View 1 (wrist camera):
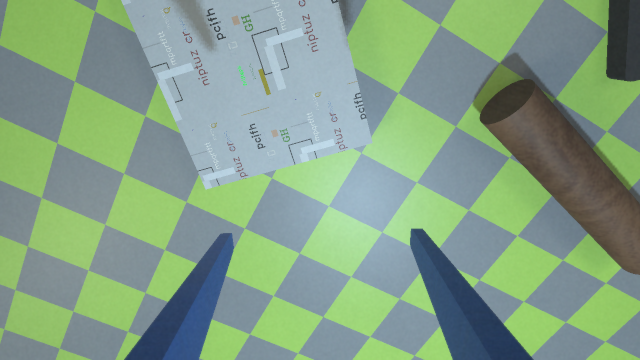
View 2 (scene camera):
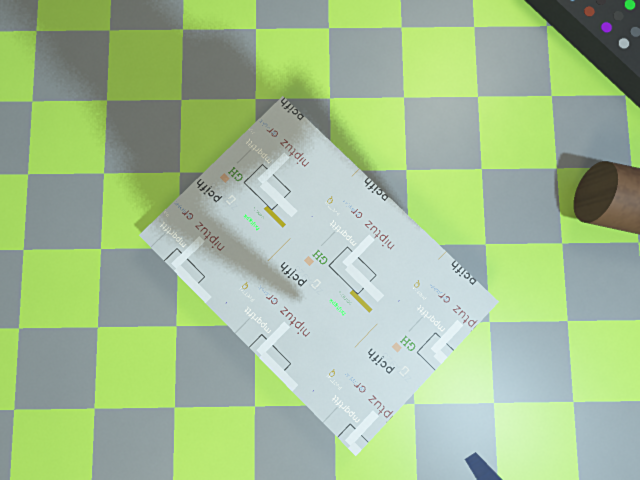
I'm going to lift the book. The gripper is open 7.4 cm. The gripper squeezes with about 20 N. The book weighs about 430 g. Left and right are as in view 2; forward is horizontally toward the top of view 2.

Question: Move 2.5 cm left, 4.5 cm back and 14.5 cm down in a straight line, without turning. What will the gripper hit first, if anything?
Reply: The book
